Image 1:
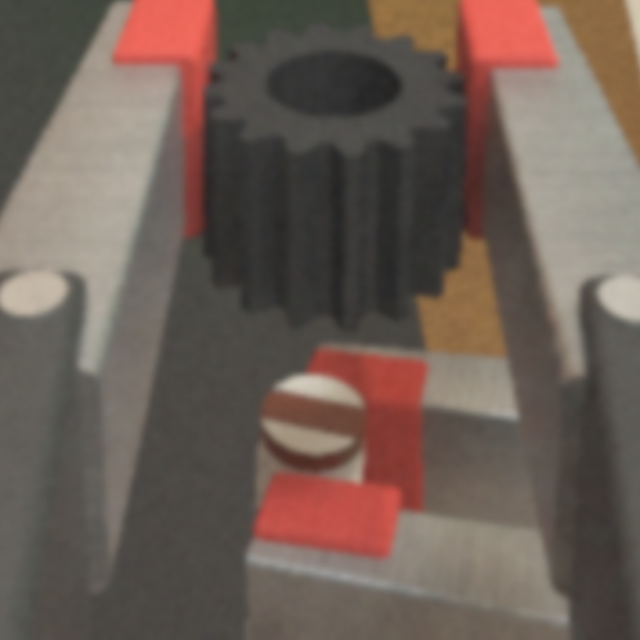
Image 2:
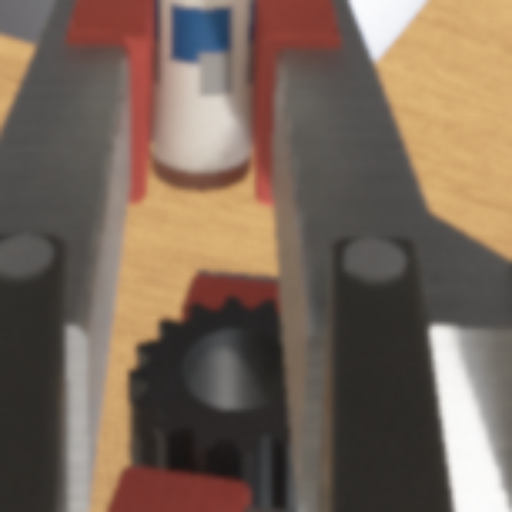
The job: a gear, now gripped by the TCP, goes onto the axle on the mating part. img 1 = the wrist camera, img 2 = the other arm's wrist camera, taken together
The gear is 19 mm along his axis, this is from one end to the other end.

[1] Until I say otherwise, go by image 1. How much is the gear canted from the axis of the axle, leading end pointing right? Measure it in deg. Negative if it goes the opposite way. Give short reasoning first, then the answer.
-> Leading end at (332, 243)
10 mm back along its center line: (333, 159)
If it were straight, that would be at (338, 158)
The difference has a component of 5.4 px left
At about 9.58 px/mm, that's 5.4 / 9.58 = 0.6 mm
Its rear end leans asin(0.6 / 10) = 3° that way, so its leading end points right
So: 3
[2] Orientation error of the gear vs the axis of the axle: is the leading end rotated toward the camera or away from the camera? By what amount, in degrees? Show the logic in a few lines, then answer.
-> If it were straight, the gear would be seen about 56° from end-on
It's seen about 55° from end-on
Its rear end leans 56 - 55 = 1° toward the camera, so its leading end points away from the camera
So: 1° away
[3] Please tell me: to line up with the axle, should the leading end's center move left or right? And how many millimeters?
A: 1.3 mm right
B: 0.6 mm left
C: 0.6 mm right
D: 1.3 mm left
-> B
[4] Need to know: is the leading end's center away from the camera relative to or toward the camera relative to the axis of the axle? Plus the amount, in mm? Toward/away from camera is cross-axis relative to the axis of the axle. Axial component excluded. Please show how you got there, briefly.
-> Image 1: leading end at (332, 243), axle at (314, 412)
Image 2: leading end at (239, 367), axle at (201, 166)
Let g be the gap along the axis, d the offset away from image 1's camera, and s the offset to the right in image 1
s ≈ 0.6 mm
In image 1 it looks 16.0 mm out along the axis: 0.76 g + 0.65 d = 16.0
In image 2 it looks 5.2 mm across the axis (right is positive): -0.98 d - 0.17 s = 5.2
Solving: g = 25.7 mm, d = -5.4 mm
So: 5.4 mm toward
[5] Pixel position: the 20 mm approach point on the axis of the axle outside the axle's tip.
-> (325, 259)
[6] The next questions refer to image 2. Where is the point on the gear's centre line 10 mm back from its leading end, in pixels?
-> (239, 436)
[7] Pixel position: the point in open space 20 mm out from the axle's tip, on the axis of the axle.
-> (197, 316)
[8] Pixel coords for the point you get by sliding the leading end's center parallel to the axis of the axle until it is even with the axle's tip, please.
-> (244, 173)
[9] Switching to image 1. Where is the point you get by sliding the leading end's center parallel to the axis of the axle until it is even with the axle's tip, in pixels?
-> (317, 449)
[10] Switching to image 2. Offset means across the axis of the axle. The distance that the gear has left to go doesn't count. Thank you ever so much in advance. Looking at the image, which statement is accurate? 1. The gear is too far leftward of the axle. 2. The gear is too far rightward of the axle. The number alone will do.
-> 2
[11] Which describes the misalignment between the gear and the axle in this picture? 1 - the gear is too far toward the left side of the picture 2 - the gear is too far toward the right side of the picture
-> 2
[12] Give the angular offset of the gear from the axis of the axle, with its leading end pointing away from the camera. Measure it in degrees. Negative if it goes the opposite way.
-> -3
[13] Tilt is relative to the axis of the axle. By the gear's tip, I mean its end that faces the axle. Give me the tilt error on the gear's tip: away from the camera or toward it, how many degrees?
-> Toward the camera, 3°
